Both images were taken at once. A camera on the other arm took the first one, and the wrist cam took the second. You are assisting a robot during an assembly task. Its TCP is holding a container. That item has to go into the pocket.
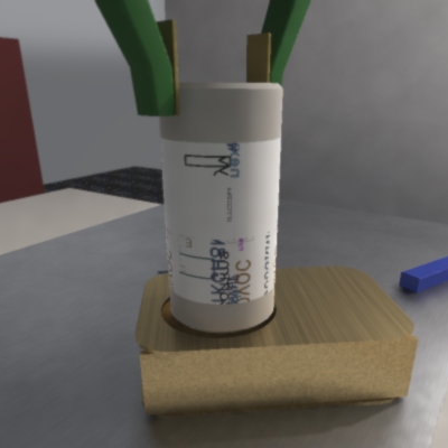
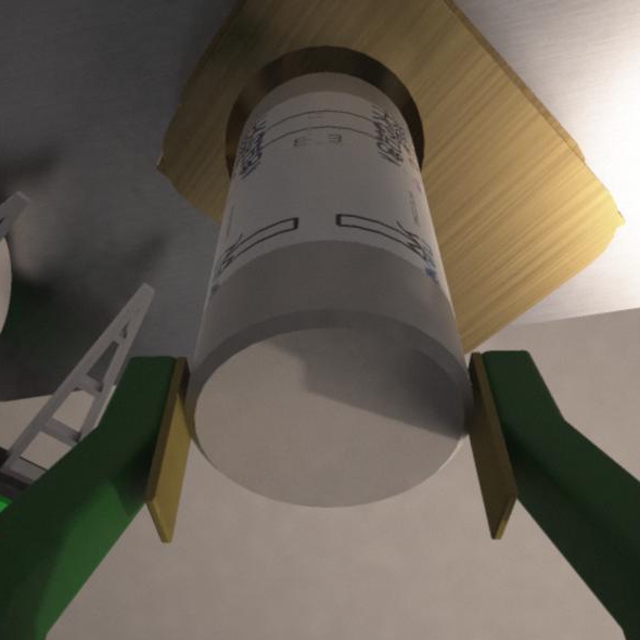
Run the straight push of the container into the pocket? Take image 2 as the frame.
Yes. It's lined up and straight, so push it straight in.
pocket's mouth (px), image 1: x=218, y=307
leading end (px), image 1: x=222, y=308
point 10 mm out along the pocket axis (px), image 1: x=218, y=289
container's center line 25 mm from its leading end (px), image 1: x=221, y=262
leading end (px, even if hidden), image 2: x=325, y=165
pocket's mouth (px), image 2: x=324, y=157
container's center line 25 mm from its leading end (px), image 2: x=326, y=207
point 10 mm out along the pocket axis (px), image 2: x=324, y=173
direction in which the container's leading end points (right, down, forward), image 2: [0.00, -0.74, 0.68]
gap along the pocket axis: 0.1 mm
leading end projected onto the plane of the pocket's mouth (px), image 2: x=325, y=165
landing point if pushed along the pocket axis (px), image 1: x=222, y=308
